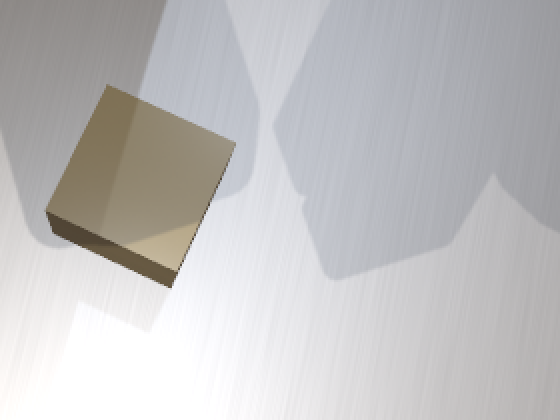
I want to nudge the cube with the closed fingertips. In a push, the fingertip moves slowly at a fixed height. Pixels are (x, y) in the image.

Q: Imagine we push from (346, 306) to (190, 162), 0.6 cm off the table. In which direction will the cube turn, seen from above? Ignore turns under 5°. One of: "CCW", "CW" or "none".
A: CCW
